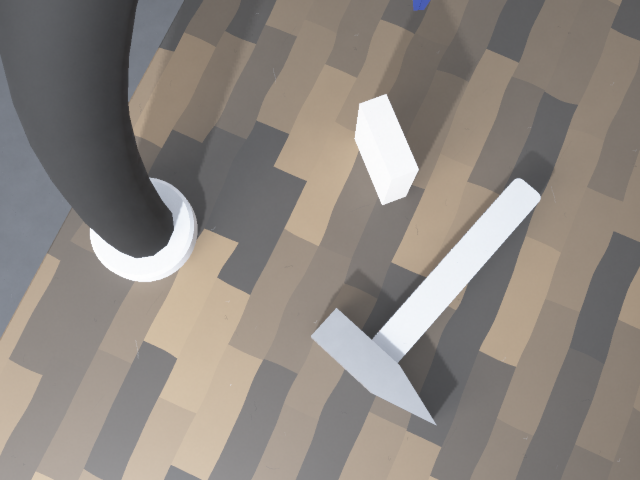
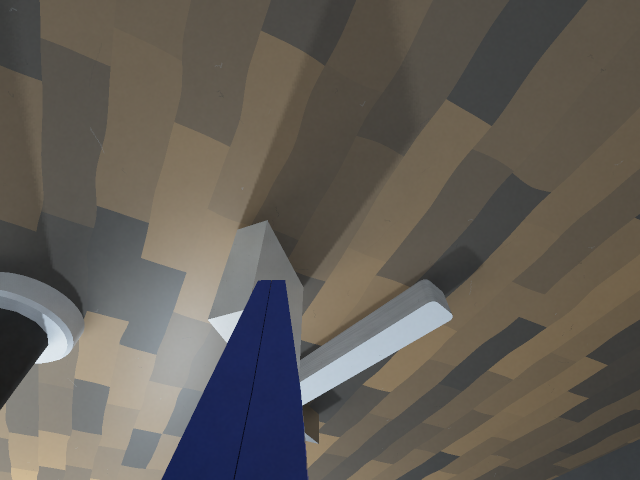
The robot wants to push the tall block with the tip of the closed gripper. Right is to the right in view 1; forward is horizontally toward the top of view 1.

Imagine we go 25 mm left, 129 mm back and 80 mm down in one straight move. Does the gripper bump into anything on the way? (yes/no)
yes
